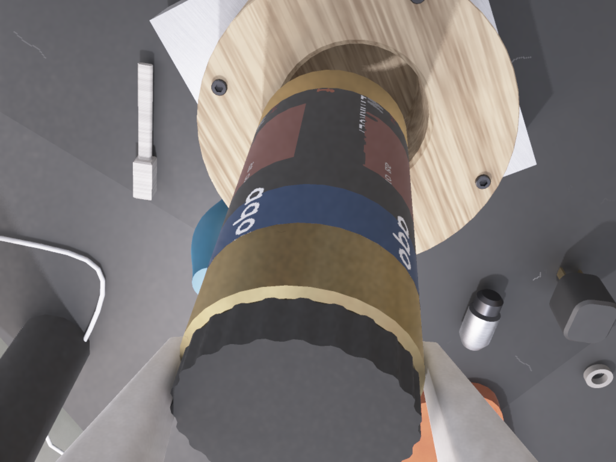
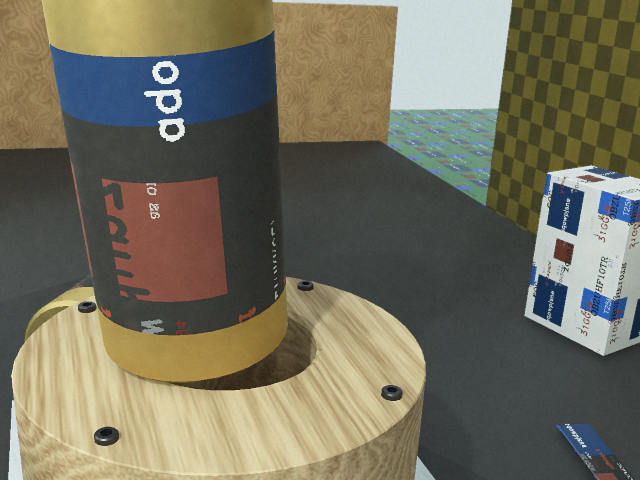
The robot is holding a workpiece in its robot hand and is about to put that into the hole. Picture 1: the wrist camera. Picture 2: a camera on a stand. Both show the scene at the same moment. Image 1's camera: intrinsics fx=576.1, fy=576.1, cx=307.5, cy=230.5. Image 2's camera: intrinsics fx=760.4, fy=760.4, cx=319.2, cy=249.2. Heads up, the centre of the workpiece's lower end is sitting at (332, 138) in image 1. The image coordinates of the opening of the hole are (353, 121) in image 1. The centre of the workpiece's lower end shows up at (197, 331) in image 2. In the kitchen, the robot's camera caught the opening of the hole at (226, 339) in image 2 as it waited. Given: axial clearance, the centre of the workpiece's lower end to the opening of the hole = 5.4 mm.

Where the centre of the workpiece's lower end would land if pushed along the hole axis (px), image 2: (197, 345)

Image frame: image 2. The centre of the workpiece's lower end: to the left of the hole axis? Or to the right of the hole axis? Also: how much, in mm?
10.0 mm left

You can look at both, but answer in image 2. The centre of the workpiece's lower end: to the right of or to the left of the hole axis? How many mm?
10.0 mm left
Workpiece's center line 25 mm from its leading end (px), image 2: (190, 266)
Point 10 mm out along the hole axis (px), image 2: (226, 313)

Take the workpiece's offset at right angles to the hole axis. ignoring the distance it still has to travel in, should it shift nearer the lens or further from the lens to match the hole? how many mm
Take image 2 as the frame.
further from the lens, 3.5 mm

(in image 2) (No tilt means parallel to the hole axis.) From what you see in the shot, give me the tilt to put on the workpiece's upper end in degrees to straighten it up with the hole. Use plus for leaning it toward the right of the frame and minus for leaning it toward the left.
5°

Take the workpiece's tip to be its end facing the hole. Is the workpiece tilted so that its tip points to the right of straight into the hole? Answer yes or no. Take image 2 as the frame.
yes
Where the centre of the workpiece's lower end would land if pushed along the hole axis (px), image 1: (332, 133)
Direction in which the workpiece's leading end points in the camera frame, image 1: [0.10, -0.61, 0.79]

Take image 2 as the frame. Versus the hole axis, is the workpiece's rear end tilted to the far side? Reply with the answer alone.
No

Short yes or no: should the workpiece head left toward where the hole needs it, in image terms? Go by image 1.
No

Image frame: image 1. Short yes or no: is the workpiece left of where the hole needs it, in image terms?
Yes

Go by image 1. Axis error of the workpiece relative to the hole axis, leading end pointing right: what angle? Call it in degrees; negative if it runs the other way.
3

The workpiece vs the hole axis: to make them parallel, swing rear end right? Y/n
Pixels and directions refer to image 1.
Yes
